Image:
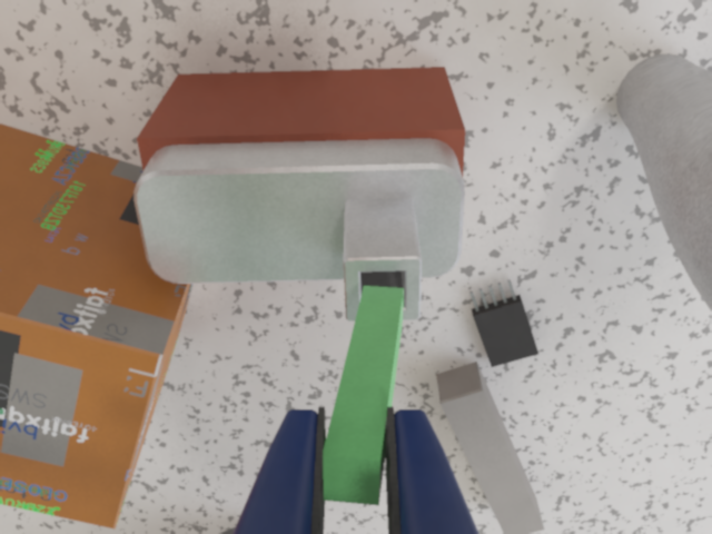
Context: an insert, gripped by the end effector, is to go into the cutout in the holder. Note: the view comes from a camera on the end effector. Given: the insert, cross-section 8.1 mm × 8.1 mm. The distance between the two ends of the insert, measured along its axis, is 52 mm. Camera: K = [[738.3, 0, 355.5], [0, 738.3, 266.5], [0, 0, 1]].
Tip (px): (383, 304)
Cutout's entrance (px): (382, 290)
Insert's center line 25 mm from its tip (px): (370, 372)
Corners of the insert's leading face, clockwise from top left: (363, 285), (403, 288), (402, 323), (363, 320)
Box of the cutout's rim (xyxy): [360, 271, 405, 309]
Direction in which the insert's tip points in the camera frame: [0.12, -0.43, 0.90]
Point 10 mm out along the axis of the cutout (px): (384, 319)
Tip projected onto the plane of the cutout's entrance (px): (382, 290)
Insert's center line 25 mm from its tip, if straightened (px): (387, 387)
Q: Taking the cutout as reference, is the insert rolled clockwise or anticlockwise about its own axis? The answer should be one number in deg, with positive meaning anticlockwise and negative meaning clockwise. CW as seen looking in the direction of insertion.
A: -1.6
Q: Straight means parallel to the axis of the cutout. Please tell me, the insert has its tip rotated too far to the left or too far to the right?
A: Too far to the right.
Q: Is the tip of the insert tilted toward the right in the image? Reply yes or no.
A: yes
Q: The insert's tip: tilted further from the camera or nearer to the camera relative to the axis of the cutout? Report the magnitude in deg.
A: 7.4 degrees further
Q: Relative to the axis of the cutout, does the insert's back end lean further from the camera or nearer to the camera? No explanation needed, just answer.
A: Nearer
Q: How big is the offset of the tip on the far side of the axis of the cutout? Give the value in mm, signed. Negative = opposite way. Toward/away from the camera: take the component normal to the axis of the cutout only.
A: 0
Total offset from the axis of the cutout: 0 mm
